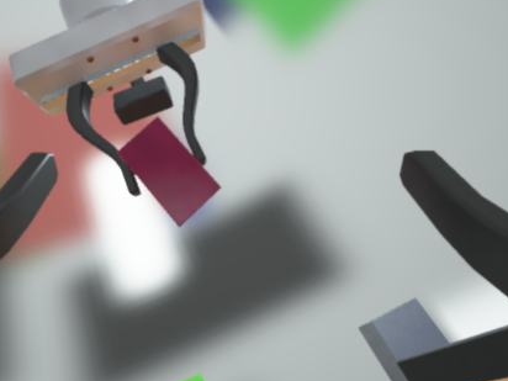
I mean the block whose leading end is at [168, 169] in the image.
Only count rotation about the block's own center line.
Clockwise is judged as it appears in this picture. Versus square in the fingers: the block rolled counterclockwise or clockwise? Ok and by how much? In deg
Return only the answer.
17.2 deg counterclockwise
